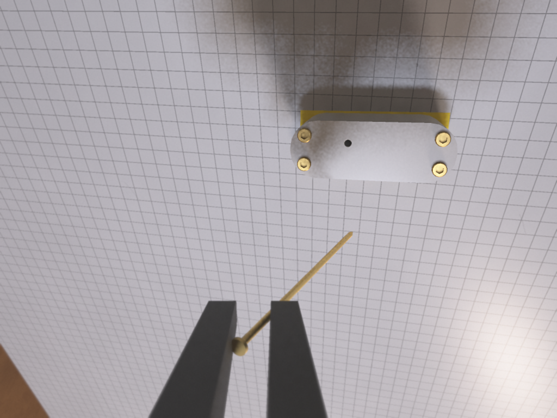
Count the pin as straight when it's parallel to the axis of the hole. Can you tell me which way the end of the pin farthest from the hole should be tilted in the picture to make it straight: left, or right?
Right
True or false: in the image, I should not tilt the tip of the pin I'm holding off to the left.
False
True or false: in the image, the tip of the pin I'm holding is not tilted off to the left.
True
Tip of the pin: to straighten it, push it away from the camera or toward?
Away
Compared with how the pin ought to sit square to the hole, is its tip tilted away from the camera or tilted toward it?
Toward it
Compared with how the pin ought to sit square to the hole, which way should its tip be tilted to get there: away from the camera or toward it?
Away from the camera
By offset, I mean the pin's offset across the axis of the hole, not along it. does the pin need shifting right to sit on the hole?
no
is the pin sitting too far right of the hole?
yes
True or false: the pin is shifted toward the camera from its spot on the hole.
False
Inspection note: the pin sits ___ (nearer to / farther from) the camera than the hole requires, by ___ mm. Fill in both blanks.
Farther from, 31 mm
